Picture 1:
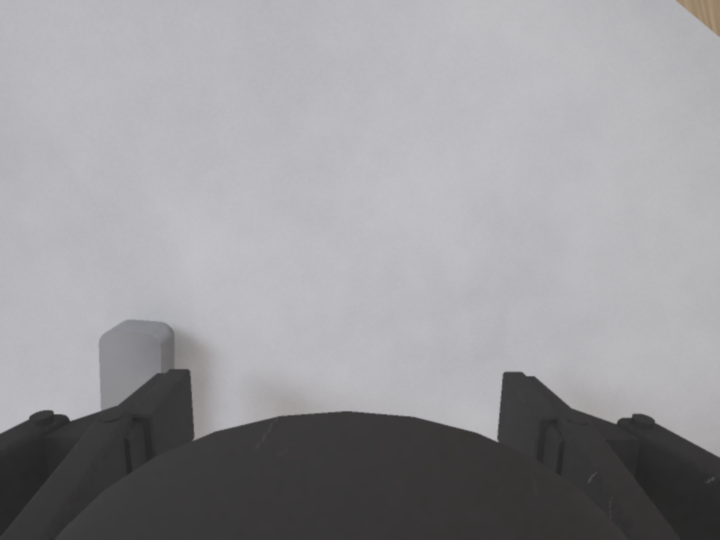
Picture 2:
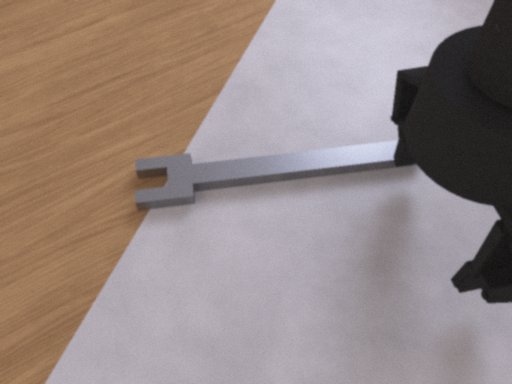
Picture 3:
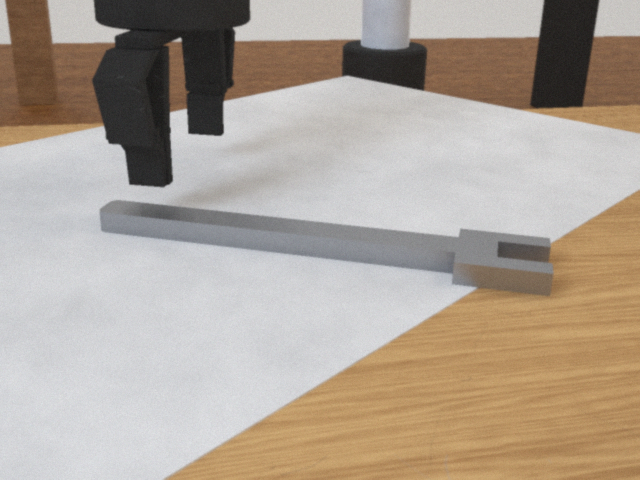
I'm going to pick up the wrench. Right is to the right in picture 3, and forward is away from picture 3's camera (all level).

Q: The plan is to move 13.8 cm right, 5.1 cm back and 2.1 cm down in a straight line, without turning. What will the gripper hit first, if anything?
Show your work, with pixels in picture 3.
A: Path of the gripper's tip: (181, 155) to (428, 227)
Height above the table: 1.9 cm to -0.2 cm
After 5.7 cm, a finger hits the wrench at (229, 212).
Answer: The wrench
